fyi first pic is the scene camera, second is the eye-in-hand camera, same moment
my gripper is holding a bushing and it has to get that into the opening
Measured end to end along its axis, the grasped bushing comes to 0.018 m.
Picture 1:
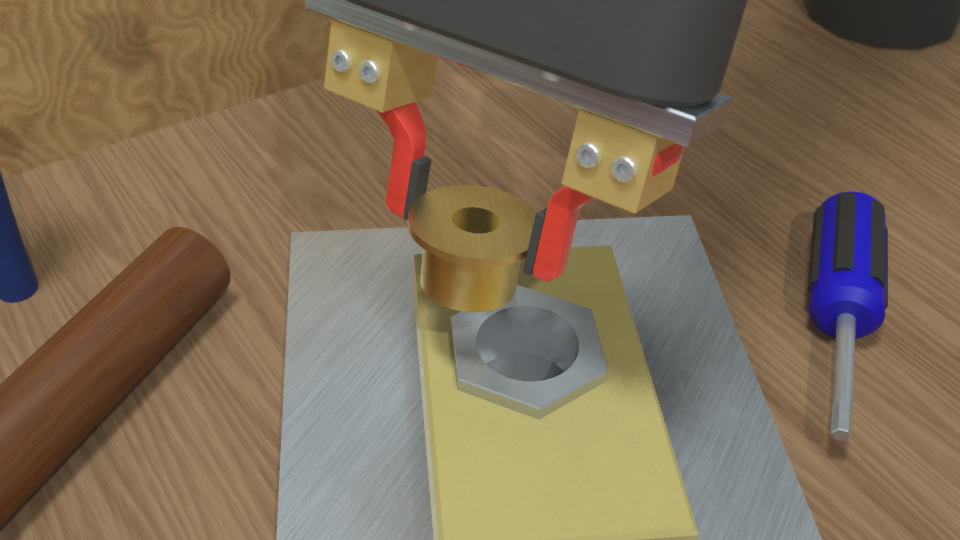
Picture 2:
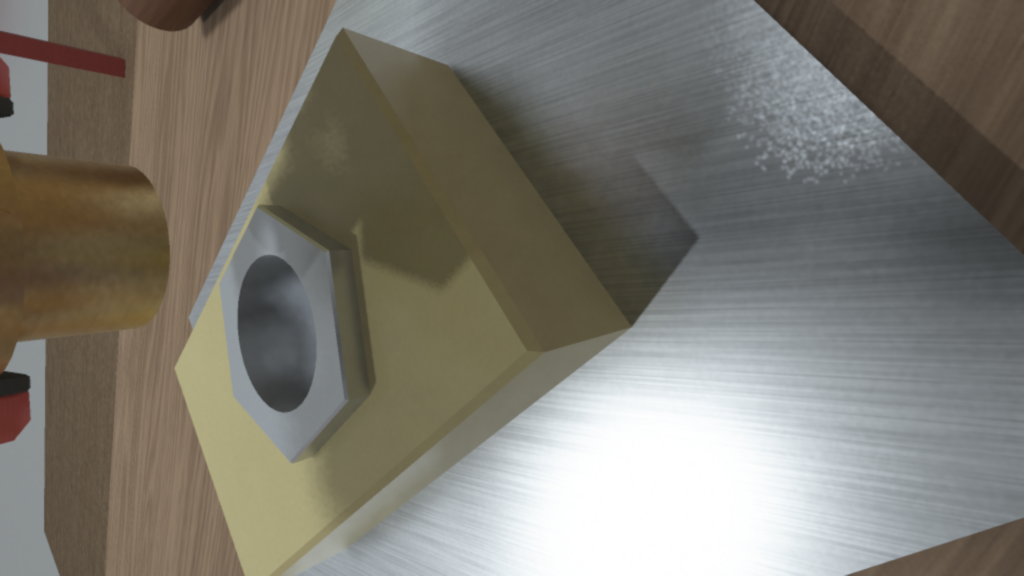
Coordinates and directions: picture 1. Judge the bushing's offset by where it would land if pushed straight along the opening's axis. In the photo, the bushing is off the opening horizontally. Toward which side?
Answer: The left side
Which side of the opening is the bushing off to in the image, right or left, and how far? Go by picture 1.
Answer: Left, 15.5 mm
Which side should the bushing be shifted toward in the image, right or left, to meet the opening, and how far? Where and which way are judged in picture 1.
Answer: Right, 15.5 mm
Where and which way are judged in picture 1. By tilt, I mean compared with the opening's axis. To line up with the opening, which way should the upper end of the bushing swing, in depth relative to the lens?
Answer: Toward the lens
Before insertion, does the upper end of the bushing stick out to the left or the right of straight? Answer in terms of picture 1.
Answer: right
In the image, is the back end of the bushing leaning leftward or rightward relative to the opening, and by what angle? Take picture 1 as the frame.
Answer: Rightward, 4°
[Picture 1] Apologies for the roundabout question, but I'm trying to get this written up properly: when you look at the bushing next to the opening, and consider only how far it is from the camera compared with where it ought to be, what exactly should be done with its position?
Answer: Move it closer to the camera
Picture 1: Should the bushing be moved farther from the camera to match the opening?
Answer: No
